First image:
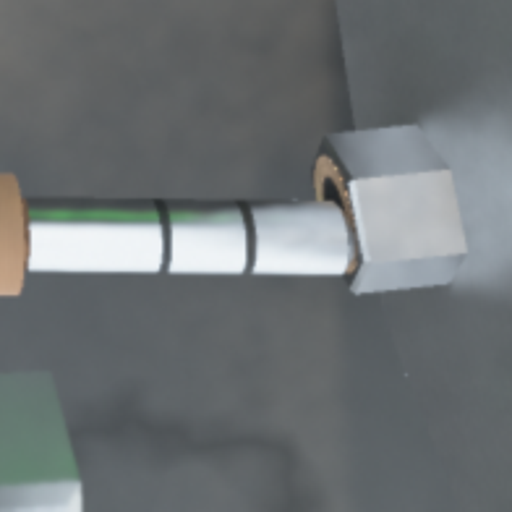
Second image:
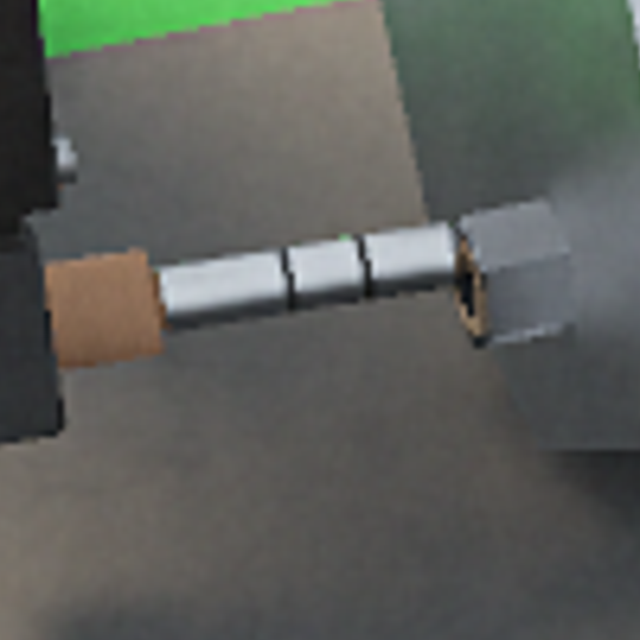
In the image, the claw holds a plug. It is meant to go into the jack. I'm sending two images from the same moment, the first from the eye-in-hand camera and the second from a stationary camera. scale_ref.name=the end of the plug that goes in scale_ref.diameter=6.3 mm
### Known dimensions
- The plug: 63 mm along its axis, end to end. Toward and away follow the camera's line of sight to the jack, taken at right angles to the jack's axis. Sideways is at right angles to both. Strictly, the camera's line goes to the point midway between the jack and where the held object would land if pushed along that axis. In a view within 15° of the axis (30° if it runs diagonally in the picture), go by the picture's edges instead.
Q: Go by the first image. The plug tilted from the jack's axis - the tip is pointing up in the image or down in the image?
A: down

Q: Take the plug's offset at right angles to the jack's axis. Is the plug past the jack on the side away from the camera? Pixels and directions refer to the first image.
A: No

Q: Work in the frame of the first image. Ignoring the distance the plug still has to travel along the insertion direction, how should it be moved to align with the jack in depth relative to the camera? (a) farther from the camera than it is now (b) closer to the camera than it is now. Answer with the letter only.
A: a

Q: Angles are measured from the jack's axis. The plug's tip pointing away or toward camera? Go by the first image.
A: away
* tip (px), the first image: [344, 237]
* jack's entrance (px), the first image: [335, 213]
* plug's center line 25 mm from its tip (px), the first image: [69, 234]
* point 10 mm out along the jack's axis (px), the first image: [227, 225]
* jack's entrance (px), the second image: [466, 284]
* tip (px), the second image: [458, 253]
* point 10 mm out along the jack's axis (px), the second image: [369, 305]
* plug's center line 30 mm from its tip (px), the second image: [152, 302]
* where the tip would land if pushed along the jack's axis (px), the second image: [462, 252]
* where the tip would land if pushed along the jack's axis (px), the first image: [349, 237]

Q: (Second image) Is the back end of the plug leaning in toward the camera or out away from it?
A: away

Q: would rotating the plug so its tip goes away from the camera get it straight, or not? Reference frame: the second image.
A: yes
